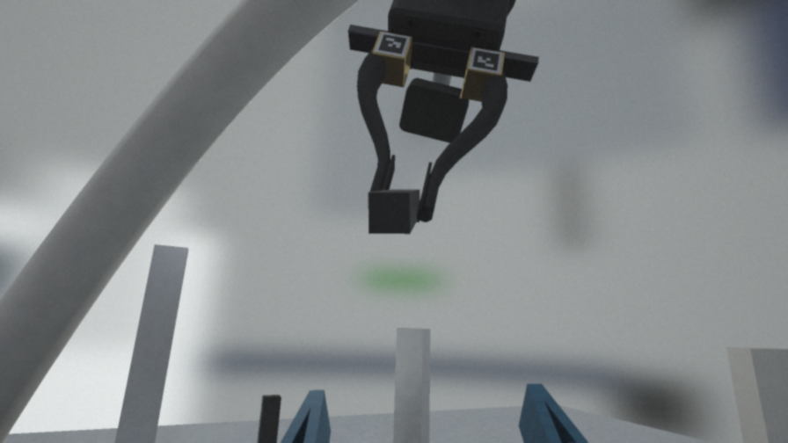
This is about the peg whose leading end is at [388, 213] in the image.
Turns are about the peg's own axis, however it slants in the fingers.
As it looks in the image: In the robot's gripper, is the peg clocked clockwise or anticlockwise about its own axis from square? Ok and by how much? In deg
12 degrees anticlockwise
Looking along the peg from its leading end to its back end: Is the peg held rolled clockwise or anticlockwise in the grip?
Anticlockwise
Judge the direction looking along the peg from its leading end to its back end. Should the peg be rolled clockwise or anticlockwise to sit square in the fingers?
Clockwise
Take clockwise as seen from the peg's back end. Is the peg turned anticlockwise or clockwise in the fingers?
Clockwise
